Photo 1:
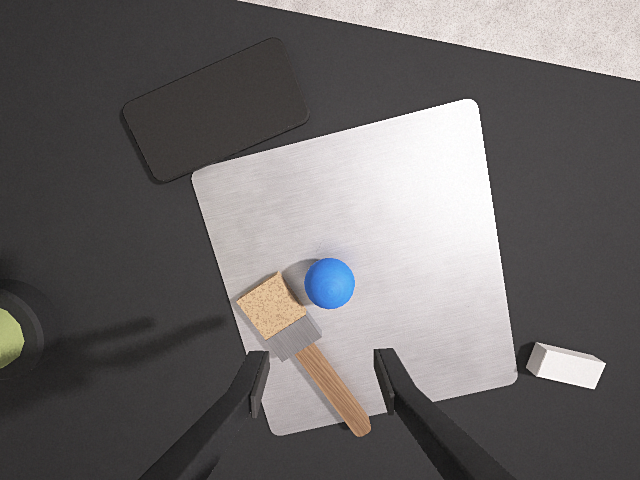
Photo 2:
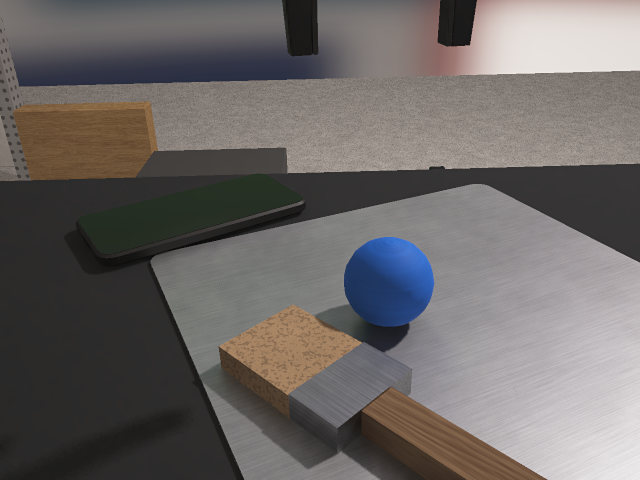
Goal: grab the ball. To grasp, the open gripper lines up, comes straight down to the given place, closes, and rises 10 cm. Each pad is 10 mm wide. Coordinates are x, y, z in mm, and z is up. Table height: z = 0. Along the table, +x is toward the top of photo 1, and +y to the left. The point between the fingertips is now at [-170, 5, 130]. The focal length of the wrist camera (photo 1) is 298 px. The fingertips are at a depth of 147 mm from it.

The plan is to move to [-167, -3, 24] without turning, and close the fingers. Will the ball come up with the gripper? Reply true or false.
true
